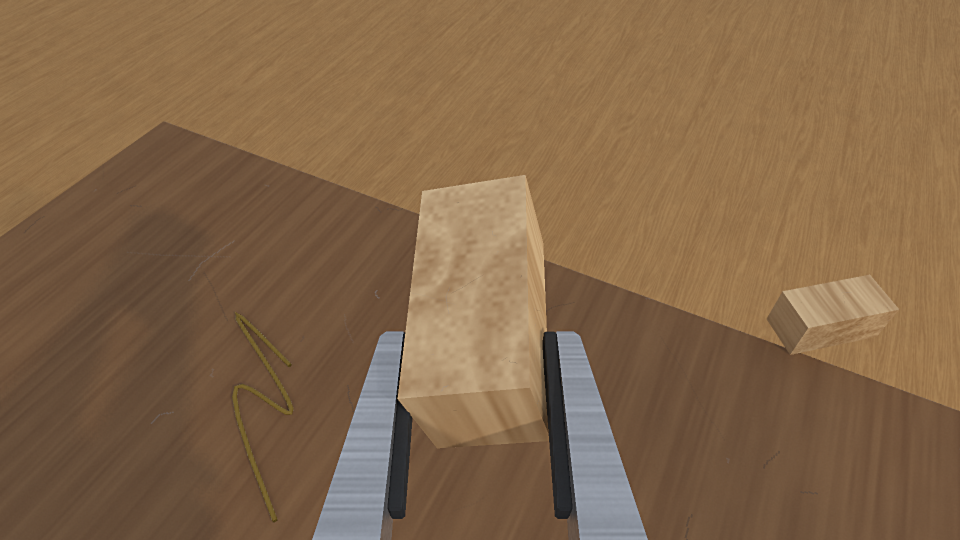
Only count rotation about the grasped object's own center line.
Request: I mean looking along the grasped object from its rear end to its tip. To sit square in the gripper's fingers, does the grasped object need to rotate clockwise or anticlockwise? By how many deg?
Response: 14° clockwise

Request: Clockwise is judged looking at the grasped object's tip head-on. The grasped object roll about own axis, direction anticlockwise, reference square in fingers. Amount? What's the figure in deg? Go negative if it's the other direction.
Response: -14

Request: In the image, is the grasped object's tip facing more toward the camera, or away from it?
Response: Away
